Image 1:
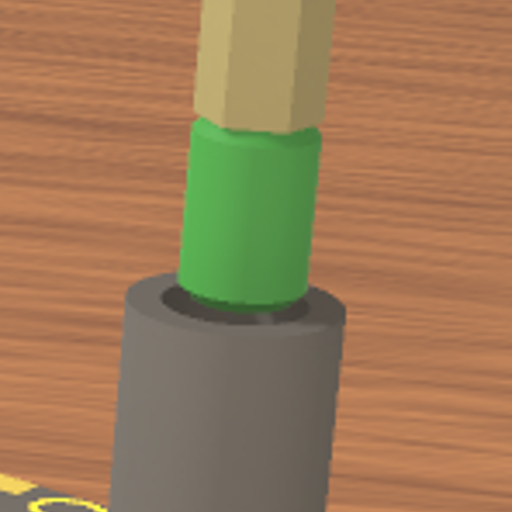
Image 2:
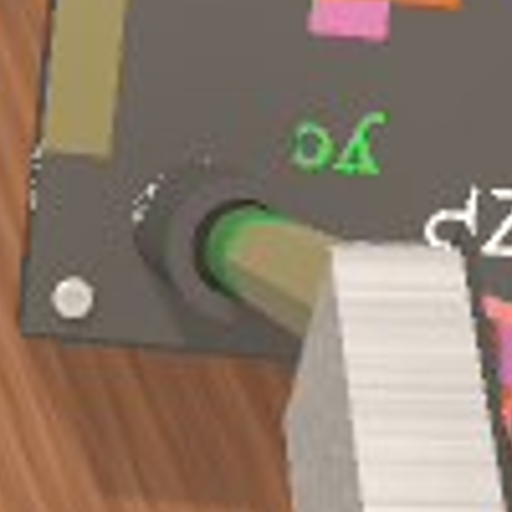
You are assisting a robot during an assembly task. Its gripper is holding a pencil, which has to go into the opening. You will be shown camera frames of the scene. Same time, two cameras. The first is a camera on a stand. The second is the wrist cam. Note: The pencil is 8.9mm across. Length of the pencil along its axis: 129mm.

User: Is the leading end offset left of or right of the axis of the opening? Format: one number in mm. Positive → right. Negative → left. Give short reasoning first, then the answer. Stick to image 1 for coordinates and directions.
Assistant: Leading end at [241, 298], opening at [235, 302]
Gap along the axis ≈ 0.2 mm
Pushed straight in, it lands at [240, 300]
Its miss has a component of 5.2 px right
Scale that way ≈ 14.55 px/mm
Offset = 5.2 / 14.55 = 0.4 mm
So: 0.4
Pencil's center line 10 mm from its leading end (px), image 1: [254, 158]
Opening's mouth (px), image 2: [241, 249]
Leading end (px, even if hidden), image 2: [248, 249]
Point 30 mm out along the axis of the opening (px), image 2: [291, 275]
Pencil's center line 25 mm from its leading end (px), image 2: [291, 271]
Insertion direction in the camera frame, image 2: [0.01, -0.08, 1.00]
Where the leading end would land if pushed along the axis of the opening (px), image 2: [247, 249]
